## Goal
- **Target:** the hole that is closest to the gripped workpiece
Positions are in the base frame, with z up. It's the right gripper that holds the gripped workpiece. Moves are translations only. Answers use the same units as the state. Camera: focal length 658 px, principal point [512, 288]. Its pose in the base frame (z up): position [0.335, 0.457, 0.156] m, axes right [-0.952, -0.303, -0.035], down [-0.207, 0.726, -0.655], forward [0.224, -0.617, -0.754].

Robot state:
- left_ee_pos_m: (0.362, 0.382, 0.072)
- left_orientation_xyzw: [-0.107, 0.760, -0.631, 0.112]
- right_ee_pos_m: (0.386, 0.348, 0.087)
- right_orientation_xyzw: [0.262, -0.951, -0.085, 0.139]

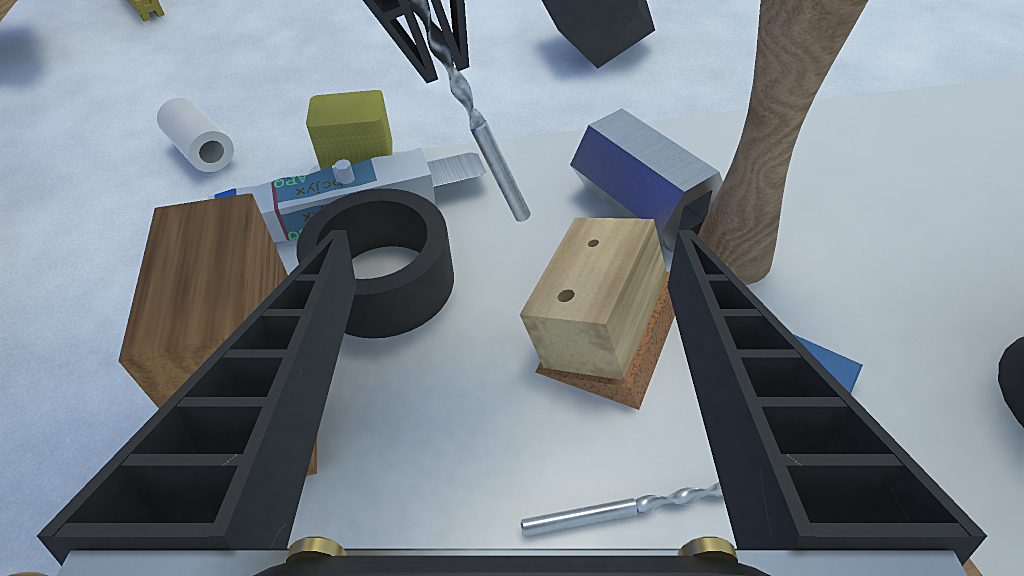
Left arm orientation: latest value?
[-0.107, 0.760, -0.631, 0.112]
